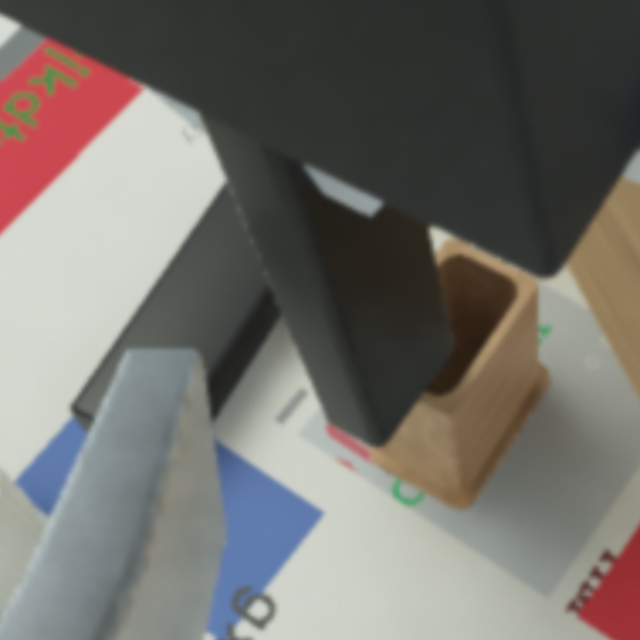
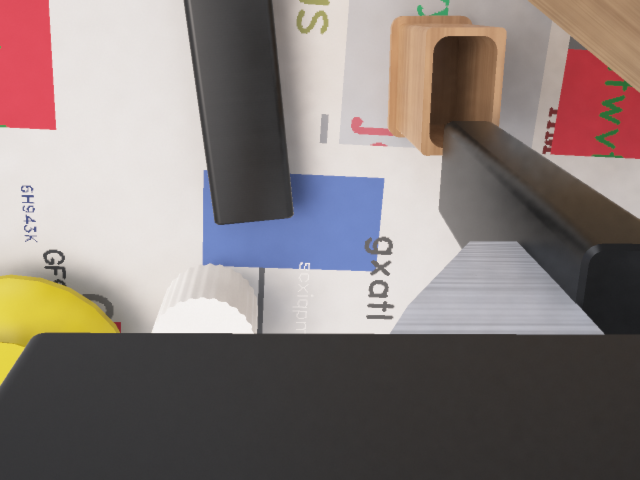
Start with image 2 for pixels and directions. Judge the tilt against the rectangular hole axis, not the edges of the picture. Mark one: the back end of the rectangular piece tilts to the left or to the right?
left
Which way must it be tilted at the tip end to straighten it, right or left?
left
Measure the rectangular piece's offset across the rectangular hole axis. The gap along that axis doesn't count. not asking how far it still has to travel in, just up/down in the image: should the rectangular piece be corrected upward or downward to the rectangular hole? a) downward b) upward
b
